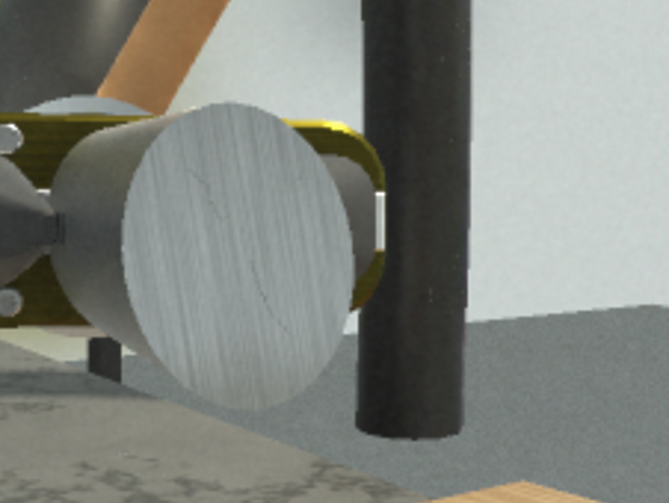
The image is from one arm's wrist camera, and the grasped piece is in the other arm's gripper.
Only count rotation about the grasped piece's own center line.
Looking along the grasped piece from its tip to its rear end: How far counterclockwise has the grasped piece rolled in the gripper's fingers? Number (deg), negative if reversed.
10
